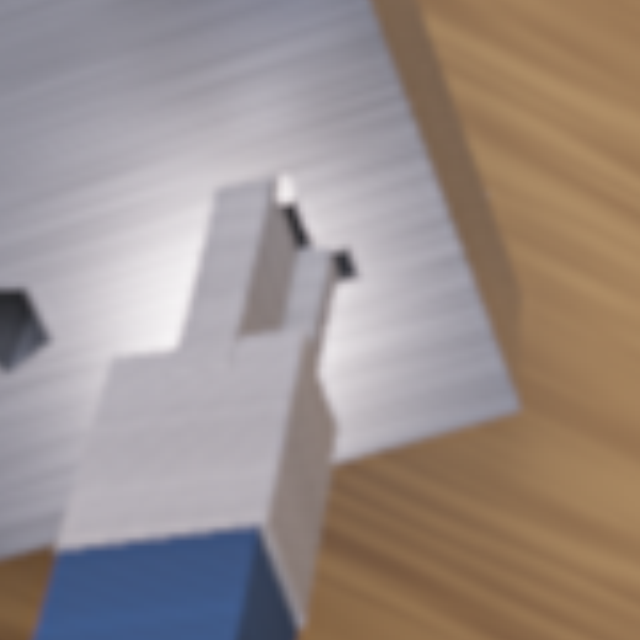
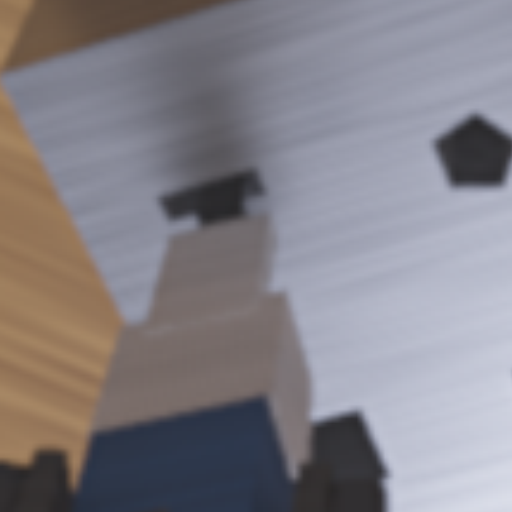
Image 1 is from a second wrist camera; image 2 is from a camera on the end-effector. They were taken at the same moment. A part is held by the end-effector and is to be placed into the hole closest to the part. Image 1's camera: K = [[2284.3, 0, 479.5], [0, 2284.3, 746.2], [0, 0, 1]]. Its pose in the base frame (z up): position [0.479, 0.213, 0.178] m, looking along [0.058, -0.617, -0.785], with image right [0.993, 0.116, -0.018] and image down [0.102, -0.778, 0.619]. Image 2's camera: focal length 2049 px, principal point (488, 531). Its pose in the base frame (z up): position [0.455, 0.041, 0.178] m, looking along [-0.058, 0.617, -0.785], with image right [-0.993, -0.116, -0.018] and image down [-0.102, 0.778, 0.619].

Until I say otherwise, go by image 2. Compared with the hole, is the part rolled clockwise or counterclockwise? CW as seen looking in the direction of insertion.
Clockwise
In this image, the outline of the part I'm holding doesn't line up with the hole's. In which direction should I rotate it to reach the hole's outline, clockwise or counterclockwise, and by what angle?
Counterclockwise, 6°.
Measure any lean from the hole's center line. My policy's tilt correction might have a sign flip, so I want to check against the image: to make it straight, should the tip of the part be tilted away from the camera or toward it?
The tip should be tilted toward the camera.
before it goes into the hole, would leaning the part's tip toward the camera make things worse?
no
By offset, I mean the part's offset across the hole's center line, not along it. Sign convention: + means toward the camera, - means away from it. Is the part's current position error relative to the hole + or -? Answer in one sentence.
The error is -.
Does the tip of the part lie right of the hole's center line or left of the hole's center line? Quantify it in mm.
Right, 1.5 mm
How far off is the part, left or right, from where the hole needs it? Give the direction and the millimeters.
1.5 mm right
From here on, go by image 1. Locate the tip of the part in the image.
(263, 231)
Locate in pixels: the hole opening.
(280, 241)
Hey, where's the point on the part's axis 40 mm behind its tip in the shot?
(176, 610)
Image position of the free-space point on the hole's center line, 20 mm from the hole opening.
(255, 371)
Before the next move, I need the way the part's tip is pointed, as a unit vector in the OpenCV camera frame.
[0.07, -0.74, 0.67]
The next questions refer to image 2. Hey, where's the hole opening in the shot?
(227, 227)
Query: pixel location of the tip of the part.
(234, 269)
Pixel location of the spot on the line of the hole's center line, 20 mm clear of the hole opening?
(197, 352)
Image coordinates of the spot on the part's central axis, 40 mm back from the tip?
(194, 480)
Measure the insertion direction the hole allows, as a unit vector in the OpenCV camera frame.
[0.02, -0.62, 0.78]
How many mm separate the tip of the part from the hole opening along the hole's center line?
3.2 mm
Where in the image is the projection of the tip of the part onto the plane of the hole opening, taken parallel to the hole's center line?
(238, 250)
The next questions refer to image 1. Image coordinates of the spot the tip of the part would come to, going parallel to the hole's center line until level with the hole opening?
(267, 212)
